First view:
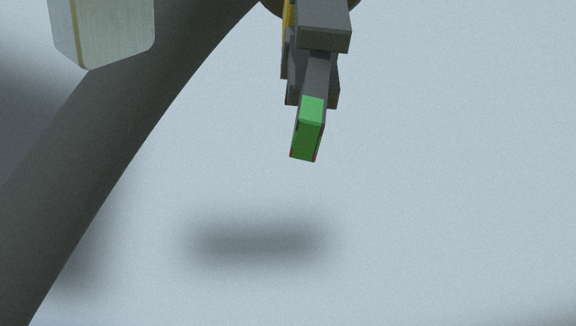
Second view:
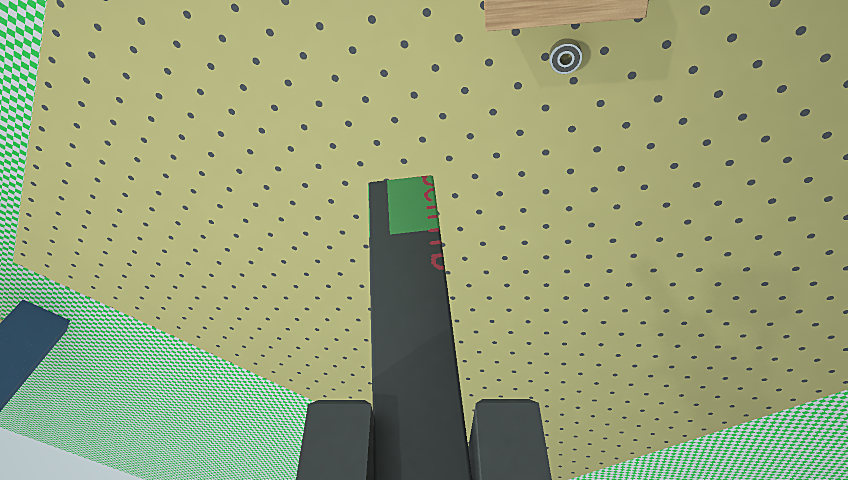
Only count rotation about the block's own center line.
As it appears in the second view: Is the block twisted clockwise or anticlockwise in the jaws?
anticlockwise
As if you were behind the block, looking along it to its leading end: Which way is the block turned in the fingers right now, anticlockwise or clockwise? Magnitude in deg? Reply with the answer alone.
anticlockwise, 4°
